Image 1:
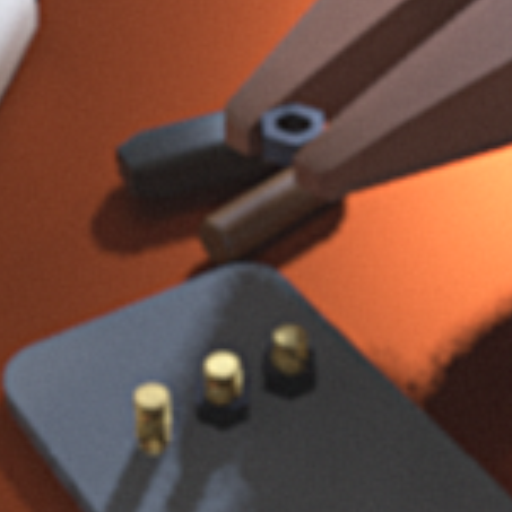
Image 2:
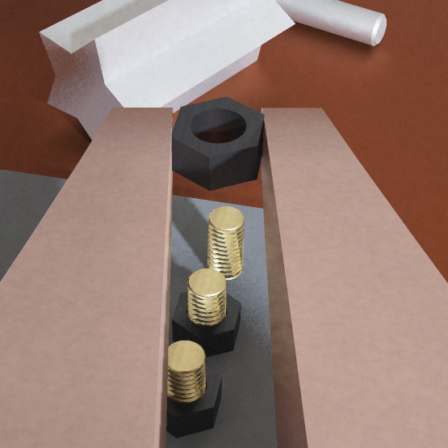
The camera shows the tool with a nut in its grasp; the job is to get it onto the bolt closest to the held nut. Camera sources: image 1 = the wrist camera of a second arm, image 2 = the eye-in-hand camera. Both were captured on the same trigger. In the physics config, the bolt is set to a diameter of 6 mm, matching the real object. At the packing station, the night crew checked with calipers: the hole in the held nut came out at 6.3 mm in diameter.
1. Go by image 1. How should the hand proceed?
Move the nut 1.4 mm right and 4.7 mm closer to the camera. Then slide it straight on.
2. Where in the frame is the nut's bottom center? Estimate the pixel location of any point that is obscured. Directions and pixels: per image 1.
(291, 149)
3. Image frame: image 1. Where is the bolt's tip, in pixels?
(290, 335)
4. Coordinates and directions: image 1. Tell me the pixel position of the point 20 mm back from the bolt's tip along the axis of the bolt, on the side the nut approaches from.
(295, 247)
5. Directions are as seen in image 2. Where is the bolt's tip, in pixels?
(184, 355)
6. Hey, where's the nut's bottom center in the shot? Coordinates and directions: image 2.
(218, 161)
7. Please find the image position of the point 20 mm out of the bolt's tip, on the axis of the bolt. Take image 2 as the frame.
(183, 250)
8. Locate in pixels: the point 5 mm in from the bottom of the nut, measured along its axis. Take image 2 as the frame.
(218, 126)
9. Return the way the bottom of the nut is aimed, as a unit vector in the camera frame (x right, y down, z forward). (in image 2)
[0.00, 0.78, 0.62]
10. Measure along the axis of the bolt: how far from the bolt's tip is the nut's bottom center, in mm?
36.6 mm
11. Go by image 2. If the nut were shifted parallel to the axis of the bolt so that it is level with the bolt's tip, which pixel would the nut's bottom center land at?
(214, 370)
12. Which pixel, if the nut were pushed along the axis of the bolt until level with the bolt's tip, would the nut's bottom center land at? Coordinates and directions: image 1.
(283, 317)
